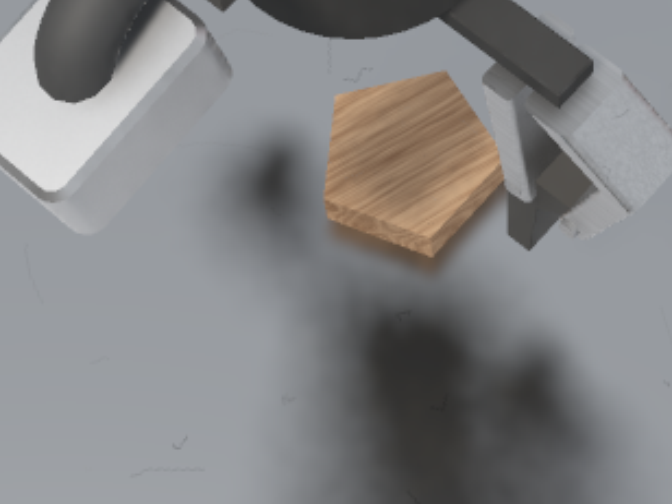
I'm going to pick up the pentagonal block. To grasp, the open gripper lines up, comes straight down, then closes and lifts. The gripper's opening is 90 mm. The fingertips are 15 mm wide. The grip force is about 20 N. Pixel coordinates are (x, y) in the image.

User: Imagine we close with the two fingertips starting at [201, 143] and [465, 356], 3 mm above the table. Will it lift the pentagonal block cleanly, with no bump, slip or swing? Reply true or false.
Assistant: false
